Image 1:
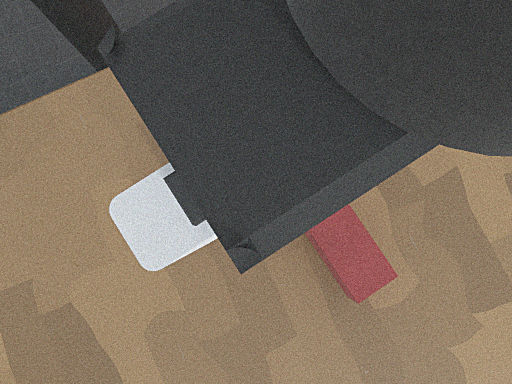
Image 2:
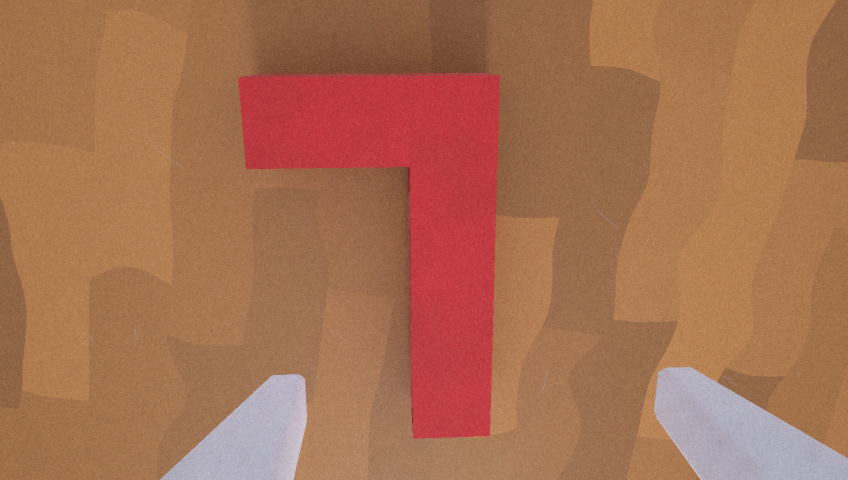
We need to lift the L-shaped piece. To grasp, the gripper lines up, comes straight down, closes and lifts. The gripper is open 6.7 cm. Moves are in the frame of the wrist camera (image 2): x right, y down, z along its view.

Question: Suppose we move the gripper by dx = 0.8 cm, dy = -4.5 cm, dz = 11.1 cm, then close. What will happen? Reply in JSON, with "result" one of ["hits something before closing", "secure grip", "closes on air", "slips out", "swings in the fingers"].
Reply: {"result": "secure grip"}

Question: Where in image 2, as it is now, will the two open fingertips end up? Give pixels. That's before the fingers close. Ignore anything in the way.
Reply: [385, 197] and [569, 196]

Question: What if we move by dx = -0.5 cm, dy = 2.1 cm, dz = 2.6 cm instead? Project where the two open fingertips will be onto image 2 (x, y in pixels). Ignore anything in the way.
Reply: [305, 463] and [595, 456]

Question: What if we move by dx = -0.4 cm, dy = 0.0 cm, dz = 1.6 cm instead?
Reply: [301, 379] and [611, 373]

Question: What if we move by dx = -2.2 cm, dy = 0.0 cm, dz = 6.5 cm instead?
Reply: [270, 342] and [500, 339]

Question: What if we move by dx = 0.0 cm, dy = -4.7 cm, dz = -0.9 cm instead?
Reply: [296, 138] and [675, 137]

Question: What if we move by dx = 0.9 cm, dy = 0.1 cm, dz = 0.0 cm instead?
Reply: [354, 401] and [703, 394]

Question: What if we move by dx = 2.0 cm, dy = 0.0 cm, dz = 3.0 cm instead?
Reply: [416, 366] and [696, 361]

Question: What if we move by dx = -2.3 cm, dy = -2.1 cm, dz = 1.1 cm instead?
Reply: [201, 283] and [525, 279]
